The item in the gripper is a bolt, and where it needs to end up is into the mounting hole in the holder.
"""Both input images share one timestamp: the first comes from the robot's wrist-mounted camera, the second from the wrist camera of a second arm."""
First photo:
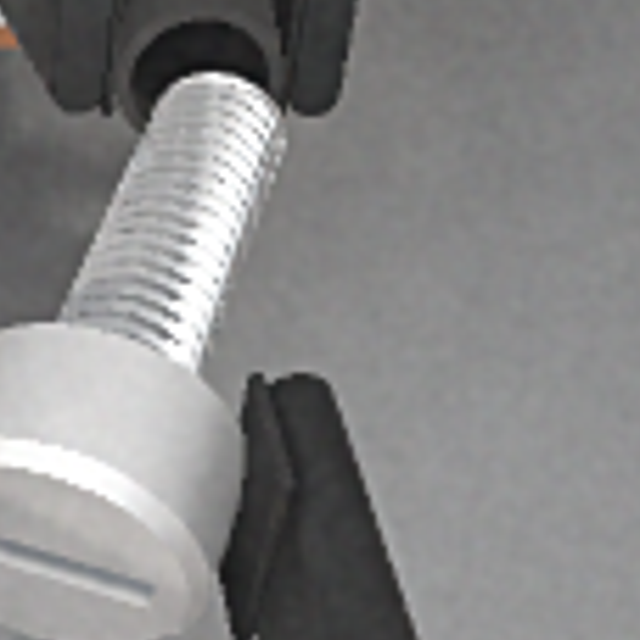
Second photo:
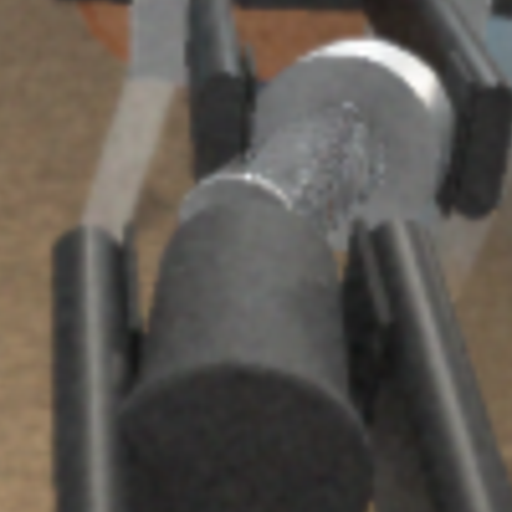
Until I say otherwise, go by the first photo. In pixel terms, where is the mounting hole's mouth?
[199, 81]
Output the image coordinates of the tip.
[219, 126]
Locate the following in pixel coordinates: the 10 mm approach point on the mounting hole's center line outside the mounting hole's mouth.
[203, 126]
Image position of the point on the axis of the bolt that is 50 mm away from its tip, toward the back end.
[93, 437]
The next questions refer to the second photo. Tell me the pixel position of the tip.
[235, 237]
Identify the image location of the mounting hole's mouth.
[247, 283]
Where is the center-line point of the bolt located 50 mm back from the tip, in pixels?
[337, 153]
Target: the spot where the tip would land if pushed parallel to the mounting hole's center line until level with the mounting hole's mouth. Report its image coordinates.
[232, 277]
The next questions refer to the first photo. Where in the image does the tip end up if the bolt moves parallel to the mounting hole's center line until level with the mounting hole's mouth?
[214, 78]
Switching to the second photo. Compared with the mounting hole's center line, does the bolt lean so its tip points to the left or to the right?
left
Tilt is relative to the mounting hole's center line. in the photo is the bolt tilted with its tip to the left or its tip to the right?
left
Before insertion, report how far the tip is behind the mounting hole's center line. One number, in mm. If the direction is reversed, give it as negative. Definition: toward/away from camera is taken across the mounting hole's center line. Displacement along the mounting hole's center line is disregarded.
-0.7
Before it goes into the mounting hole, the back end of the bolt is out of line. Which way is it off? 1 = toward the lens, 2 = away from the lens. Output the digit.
2
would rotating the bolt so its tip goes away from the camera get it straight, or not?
yes
